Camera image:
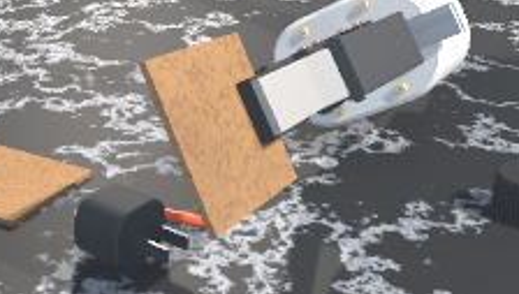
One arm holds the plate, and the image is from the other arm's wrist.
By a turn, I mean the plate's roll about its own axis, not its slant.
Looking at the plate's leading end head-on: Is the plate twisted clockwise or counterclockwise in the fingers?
Clockwise
